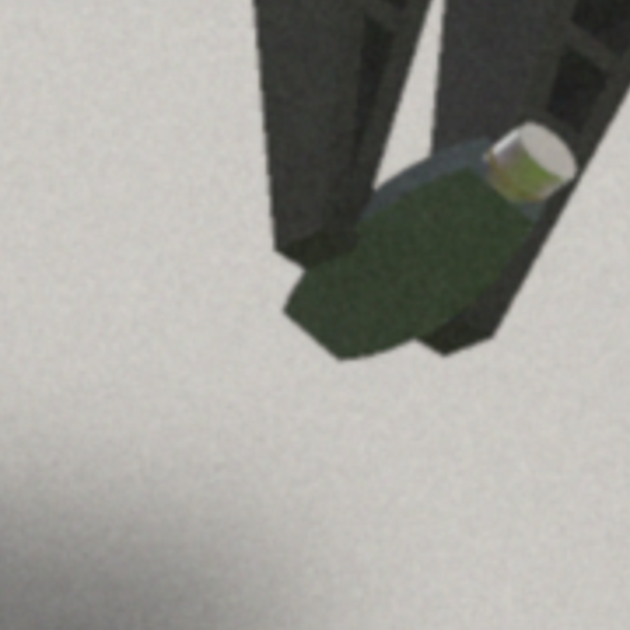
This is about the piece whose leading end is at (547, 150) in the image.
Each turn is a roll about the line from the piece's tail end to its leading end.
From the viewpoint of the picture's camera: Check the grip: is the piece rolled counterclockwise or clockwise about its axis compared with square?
Clockwise
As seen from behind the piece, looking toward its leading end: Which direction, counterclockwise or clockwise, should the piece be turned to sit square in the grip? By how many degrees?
Clockwise, 18°
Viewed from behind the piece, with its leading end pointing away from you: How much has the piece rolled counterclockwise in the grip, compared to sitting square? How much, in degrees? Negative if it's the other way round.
+18
